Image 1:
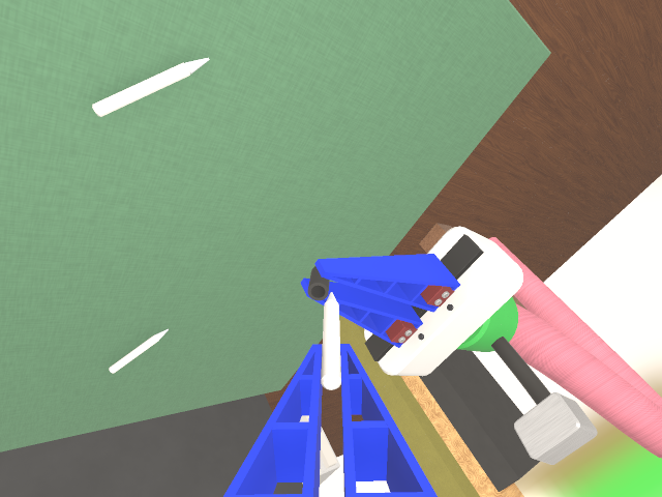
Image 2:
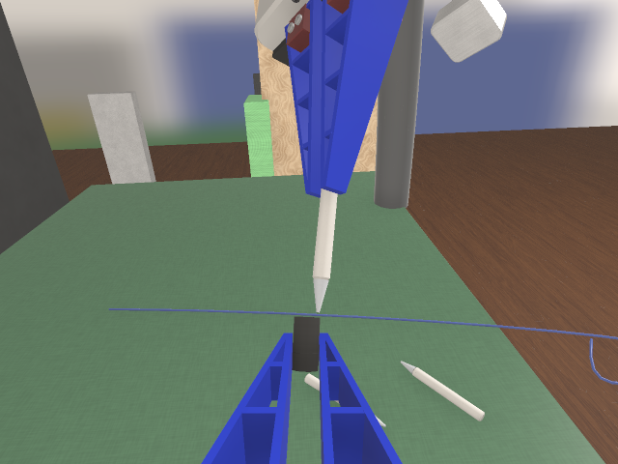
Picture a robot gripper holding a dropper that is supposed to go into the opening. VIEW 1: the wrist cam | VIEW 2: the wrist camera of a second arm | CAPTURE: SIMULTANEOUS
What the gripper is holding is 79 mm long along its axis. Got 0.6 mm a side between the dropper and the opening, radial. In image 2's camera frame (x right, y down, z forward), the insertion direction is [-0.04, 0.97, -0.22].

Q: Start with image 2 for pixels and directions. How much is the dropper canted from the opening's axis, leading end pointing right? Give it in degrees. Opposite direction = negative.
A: -3.4

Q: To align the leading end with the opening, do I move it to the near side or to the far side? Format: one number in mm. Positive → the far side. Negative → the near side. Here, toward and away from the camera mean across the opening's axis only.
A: +6.4

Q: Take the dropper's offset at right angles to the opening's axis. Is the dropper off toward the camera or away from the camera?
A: toward the camera

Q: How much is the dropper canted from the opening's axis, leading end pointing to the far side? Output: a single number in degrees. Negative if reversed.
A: +0.1

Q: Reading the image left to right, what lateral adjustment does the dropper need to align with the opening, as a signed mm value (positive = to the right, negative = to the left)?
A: -5.0 mm

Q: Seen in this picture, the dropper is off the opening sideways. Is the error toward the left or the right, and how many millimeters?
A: Toward the right, 5.0 mm

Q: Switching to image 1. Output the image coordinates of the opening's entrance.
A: (318, 291)

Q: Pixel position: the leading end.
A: (331, 293)

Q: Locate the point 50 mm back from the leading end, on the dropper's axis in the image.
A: (331, 341)

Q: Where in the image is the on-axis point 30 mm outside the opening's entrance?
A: (314, 320)

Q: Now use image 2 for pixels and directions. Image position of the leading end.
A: (317, 312)

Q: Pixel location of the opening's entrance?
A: (307, 317)

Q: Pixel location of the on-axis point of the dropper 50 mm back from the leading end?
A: (327, 209)

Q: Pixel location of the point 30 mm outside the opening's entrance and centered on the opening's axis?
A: (309, 255)

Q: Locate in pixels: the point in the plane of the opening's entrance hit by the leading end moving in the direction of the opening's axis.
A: (317, 317)

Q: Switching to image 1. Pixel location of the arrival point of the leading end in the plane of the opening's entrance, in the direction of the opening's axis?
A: (331, 291)

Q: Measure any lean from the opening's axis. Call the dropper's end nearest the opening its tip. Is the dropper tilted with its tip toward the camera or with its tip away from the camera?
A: It's tilted 2.9° with its tip away from the camera.

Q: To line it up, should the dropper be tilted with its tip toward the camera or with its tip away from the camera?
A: Tilt it 2.9° with its tip toward the camera.
